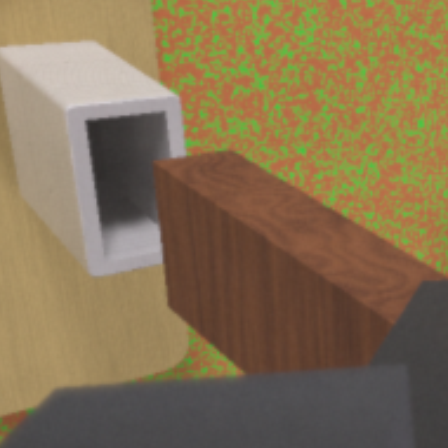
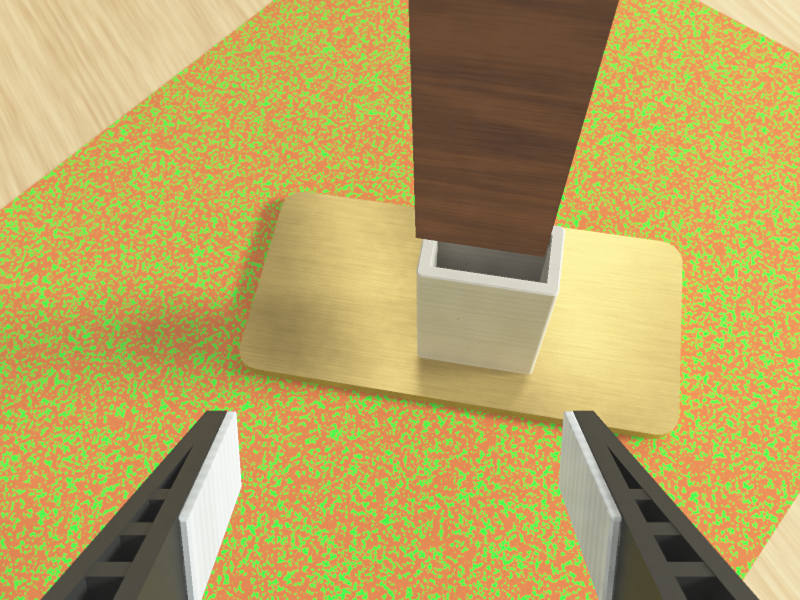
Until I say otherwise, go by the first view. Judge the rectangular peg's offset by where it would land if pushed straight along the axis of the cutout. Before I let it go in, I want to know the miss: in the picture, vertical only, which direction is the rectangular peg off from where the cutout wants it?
Down
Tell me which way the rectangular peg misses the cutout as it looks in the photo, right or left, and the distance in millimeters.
Right, 4.4 millimeters
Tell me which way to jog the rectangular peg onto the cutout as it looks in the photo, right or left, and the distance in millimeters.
Left, 4.4 millimeters
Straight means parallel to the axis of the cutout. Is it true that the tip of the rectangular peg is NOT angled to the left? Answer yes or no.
no
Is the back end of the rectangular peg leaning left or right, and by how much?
Right, 3.2°
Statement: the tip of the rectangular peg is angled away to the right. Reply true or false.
false
